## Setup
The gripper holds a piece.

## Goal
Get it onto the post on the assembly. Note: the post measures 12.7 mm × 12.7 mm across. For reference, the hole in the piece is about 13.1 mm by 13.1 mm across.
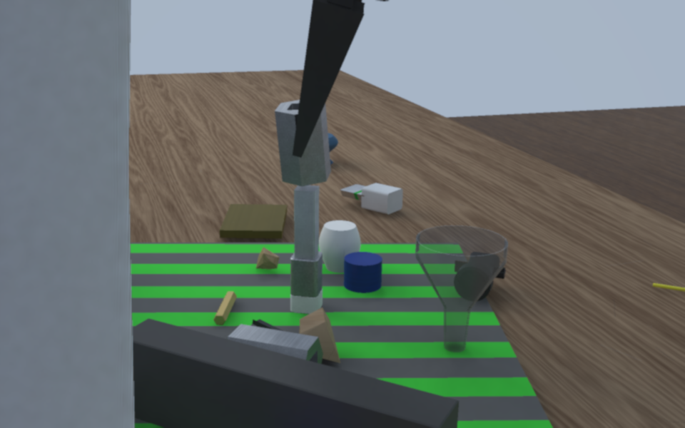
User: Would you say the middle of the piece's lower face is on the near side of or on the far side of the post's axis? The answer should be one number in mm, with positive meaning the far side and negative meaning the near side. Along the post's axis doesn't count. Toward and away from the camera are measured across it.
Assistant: 0
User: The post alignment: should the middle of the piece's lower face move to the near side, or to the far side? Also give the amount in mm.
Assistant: 0 mm
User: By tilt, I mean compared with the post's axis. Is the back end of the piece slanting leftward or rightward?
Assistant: It slants leftward.
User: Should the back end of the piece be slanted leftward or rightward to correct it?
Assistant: It should be slanted rightward.
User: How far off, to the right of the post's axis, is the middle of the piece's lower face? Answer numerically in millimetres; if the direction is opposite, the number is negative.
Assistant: 0
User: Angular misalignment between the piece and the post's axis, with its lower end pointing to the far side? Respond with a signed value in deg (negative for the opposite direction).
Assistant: 6
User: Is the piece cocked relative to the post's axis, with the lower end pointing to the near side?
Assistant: No
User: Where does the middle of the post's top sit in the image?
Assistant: (306, 188)
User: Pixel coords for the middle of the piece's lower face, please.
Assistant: (306, 176)
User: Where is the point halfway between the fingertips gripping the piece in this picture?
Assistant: (300, 143)
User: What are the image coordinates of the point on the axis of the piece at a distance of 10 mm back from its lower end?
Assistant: (305, 161)
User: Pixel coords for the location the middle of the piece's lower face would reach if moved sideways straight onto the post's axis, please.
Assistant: (306, 176)
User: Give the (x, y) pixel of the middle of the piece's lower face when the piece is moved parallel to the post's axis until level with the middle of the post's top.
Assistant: (306, 188)
